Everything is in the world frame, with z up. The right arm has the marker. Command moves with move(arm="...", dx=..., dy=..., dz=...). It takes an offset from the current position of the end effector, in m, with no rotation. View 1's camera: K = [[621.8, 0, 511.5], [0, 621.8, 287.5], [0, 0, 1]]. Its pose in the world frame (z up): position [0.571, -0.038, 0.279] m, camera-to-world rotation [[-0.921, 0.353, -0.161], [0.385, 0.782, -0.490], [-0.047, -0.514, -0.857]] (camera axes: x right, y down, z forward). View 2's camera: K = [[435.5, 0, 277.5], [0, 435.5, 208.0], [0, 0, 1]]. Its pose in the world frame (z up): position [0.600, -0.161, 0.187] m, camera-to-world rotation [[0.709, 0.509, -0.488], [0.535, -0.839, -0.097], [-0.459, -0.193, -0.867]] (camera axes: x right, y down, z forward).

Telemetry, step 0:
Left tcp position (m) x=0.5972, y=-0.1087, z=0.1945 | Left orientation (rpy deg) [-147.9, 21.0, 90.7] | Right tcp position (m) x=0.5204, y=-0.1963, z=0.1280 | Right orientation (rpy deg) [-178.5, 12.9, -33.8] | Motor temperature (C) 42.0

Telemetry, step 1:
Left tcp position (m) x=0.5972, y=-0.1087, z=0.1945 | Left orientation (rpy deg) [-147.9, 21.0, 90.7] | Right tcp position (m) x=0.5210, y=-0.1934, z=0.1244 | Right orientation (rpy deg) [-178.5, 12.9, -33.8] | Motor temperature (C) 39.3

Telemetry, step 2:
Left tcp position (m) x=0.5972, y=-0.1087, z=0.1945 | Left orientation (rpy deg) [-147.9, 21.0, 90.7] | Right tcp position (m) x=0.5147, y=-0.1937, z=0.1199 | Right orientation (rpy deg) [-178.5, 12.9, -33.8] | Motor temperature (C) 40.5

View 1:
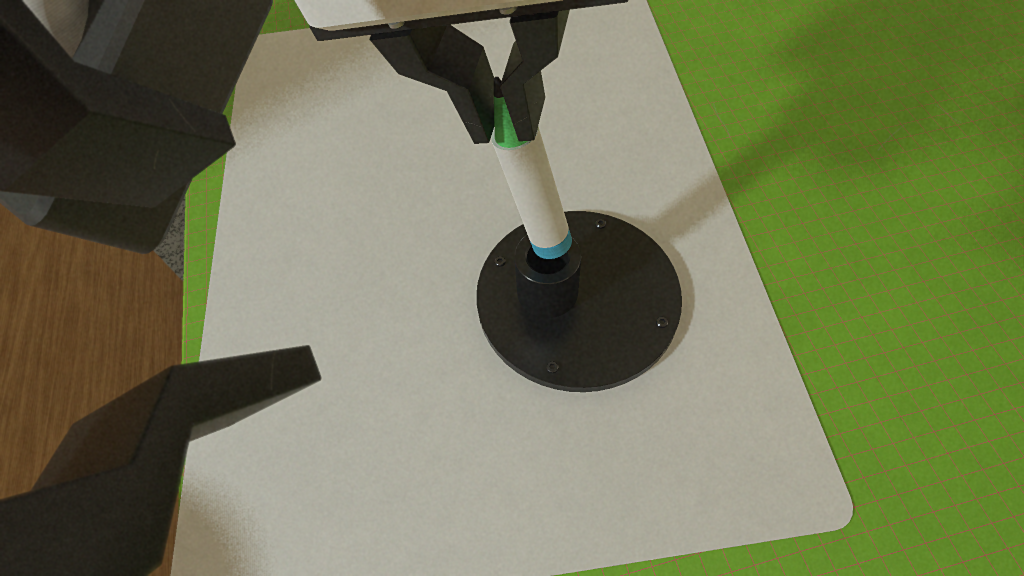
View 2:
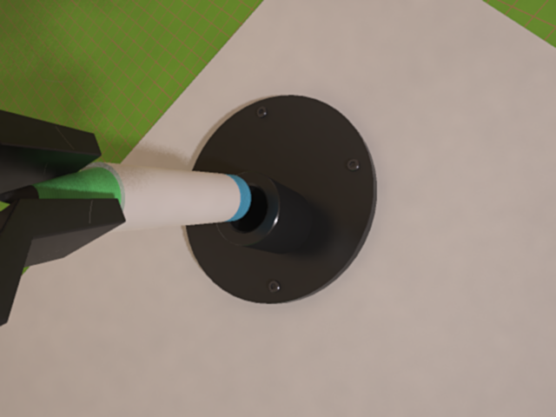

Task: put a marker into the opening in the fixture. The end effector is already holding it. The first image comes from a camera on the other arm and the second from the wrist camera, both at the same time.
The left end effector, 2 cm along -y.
move(arm="left", dx=0.0000, dy=-0.0200, dz=0.0000)

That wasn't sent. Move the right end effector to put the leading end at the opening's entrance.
move(arm="right", dx=0.0018, dy=-0.0014, dz=-0.0096)

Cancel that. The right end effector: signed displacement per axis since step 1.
x=-0.0063, y=-0.0003, z=-0.0045

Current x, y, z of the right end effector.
x=0.5147, y=-0.1937, z=0.1199
